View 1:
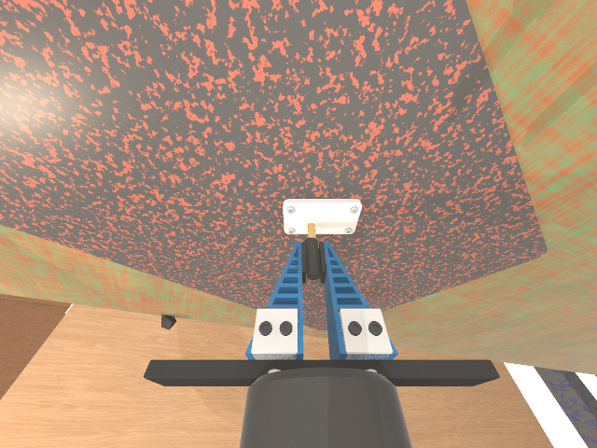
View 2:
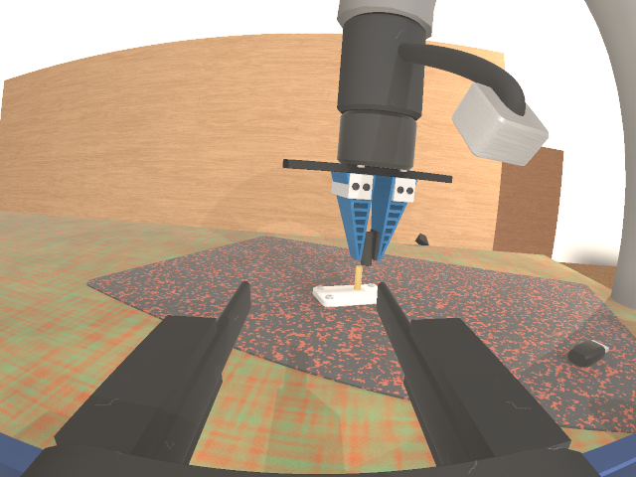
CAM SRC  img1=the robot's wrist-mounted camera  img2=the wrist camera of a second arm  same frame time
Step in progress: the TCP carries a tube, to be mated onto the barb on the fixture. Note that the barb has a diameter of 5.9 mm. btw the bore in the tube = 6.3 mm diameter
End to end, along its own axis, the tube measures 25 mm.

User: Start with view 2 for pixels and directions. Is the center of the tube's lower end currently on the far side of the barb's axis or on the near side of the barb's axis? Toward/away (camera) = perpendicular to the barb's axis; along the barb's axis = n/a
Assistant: near side

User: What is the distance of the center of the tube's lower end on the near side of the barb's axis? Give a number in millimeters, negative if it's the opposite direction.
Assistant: 6.3
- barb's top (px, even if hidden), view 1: x=312, y=245
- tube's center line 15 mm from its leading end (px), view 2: x=366, y=245
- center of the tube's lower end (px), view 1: x=310, y=241
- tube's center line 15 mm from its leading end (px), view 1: x=312, y=261
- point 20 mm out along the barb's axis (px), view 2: x=361, y=240
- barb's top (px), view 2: x=359, y=266

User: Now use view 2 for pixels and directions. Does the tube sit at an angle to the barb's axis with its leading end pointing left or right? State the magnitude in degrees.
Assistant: right, 3°

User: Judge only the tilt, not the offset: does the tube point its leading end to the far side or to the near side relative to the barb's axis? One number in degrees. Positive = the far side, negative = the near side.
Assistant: -2
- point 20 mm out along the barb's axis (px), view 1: x=314, y=270
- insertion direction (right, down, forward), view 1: [-0.01, -0.71, 0.70]
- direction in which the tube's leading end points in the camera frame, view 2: [-0.02, 0.99, 0.14]
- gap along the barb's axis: 3.0 mm
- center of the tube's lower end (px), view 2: x=366, y=264
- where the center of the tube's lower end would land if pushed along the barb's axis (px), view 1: x=310, y=237
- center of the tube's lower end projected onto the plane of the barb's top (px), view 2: x=365, y=268

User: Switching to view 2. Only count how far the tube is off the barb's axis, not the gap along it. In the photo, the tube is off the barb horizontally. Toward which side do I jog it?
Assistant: The left side

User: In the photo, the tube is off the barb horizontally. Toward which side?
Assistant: The right side
